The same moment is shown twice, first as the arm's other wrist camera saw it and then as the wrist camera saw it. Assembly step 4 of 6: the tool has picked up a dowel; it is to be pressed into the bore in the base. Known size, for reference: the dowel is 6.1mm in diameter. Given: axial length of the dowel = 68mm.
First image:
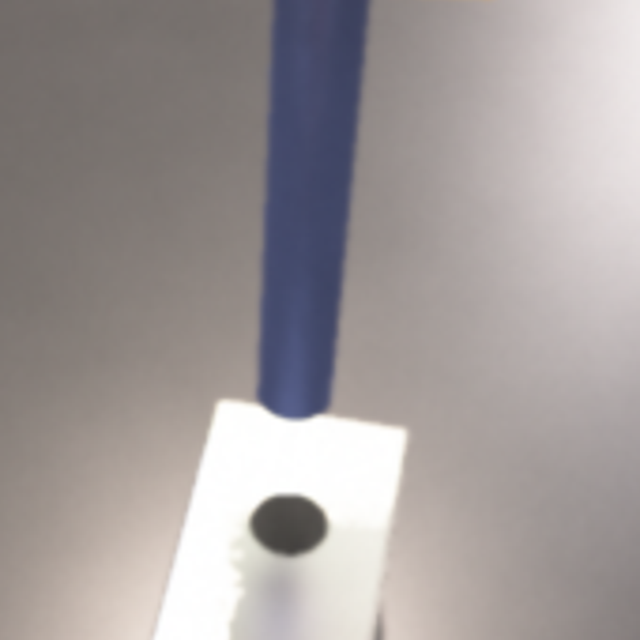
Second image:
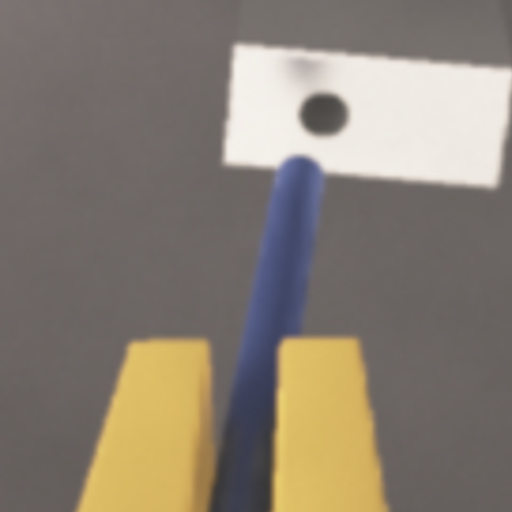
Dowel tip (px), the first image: (294, 396)
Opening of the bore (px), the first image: (289, 523)
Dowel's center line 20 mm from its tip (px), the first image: (308, 192)
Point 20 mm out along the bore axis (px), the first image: (300, 369)
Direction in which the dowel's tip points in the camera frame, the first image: [-0.01, 0.63, 0.78]
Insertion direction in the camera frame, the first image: [-0.01, 0.56, 0.83]
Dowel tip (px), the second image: (300, 175)
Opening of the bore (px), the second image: (324, 114)
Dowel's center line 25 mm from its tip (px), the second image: (277, 306)
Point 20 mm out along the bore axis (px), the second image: (323, 203)
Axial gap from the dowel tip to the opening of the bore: 13 mm
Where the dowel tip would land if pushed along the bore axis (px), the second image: (302, 117)
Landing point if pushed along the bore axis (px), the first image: (287, 495)

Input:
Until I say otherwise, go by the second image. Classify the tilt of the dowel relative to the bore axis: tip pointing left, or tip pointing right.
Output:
Right

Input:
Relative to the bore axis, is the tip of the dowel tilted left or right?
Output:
Right

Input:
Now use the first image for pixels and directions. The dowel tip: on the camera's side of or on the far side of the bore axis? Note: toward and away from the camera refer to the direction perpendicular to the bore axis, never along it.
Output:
Far side

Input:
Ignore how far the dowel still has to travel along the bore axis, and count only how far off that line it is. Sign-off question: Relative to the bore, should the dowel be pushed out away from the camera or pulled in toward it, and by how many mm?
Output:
In toward the camera, 3 mm
